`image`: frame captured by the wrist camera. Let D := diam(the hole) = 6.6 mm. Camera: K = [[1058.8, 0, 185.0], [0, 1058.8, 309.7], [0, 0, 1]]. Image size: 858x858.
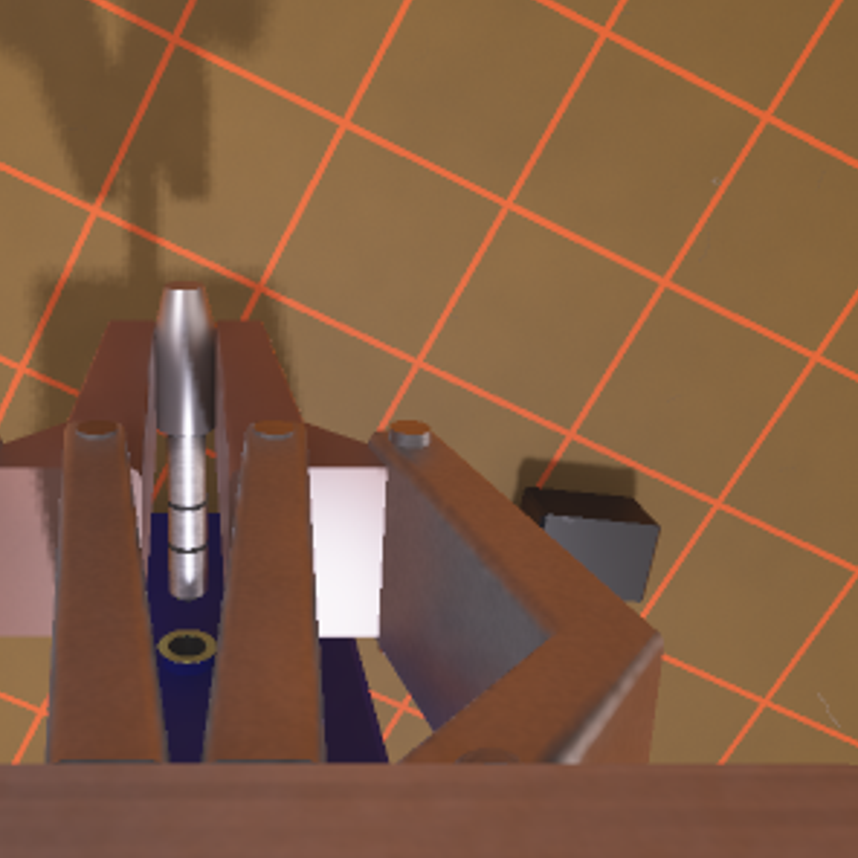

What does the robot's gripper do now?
Move the held part 0.0024 m further from the camera. Then push it straight in.

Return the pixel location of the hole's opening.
(187, 646)

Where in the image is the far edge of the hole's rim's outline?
(187, 635)

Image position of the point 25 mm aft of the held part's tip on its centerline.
(186, 454)

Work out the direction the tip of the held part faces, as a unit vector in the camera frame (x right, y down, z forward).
[0.01, 0.97, 0.26]

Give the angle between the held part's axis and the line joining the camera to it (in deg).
60°

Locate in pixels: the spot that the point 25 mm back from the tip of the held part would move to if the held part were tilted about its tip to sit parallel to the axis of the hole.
(187, 454)

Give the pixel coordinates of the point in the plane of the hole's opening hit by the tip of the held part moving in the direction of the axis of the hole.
(188, 654)
